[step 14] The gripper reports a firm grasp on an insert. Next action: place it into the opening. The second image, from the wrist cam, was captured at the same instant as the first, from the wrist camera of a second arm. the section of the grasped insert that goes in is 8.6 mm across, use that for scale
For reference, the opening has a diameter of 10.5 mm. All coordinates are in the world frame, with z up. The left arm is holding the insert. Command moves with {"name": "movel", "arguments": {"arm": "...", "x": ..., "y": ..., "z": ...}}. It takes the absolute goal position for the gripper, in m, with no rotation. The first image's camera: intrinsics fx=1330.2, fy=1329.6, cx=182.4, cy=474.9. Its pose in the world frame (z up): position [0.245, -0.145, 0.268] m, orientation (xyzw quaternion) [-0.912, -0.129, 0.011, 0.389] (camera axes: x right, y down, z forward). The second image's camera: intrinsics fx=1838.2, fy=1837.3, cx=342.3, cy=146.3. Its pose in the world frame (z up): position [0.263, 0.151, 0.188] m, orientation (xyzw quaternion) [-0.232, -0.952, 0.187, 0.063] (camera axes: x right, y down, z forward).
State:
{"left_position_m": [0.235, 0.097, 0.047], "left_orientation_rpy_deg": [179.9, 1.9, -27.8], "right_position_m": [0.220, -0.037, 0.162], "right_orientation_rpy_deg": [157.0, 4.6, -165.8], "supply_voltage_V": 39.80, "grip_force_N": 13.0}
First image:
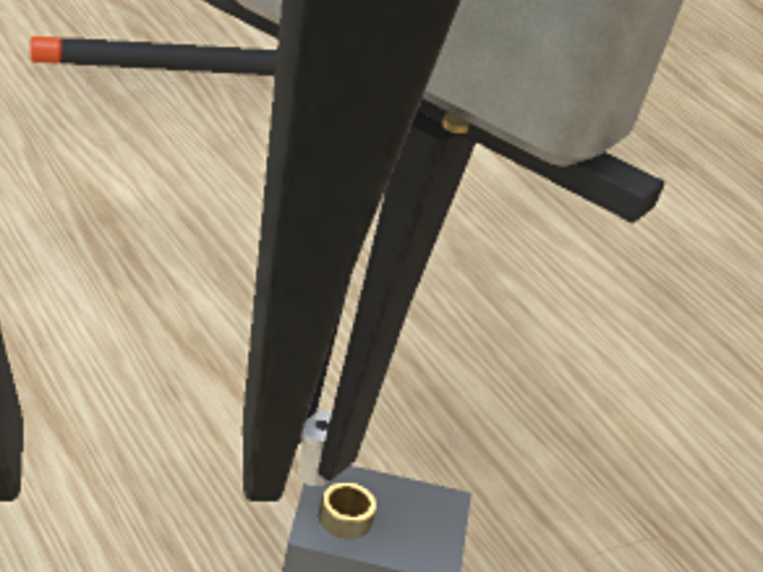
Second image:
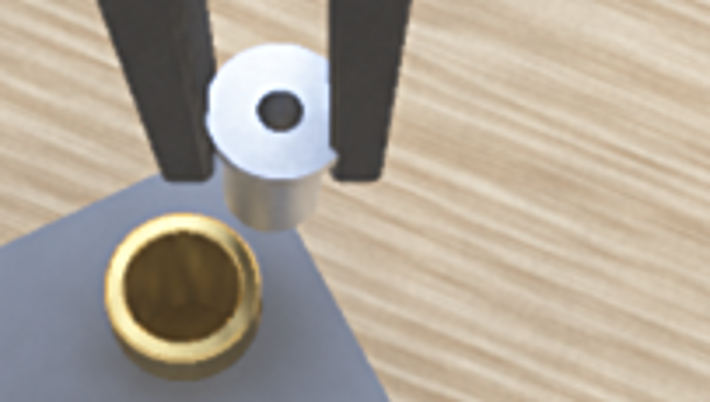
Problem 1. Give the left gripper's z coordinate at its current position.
0.047
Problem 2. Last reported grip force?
13.0 N
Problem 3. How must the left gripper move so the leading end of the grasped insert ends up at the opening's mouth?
{"name": "movel", "arguments": {"arm": "left", "x": 0.245, "y": 0.099, "z": 0.039}}
